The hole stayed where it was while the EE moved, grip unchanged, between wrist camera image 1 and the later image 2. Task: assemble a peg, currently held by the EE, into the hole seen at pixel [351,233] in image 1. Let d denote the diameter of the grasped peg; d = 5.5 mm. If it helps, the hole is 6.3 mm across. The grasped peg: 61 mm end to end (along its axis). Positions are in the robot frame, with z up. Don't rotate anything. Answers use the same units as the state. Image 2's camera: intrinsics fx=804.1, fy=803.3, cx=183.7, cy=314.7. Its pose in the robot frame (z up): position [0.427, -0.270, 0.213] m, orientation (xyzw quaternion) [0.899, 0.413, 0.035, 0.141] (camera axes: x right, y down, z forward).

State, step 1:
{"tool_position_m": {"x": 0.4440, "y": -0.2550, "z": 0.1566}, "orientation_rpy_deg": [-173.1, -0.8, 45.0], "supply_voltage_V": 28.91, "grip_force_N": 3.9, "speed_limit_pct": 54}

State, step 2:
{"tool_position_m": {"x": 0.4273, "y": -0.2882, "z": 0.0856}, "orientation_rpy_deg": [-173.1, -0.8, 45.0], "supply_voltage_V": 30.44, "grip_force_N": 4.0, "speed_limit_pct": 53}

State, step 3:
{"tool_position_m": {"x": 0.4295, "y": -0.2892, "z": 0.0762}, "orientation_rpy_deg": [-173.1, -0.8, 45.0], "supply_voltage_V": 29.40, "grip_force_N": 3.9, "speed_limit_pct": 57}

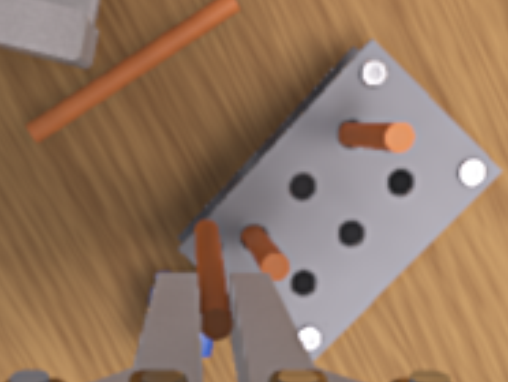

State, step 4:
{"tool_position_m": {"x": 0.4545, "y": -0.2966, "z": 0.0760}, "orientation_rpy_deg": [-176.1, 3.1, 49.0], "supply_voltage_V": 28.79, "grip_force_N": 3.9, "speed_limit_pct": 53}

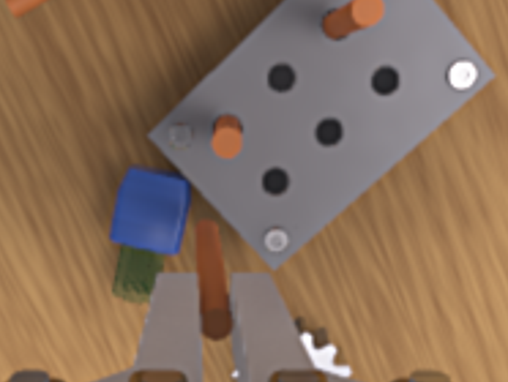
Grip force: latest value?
3.9 N
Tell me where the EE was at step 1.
{"x": 0.4440, "y": -0.2550, "z": 0.1566}
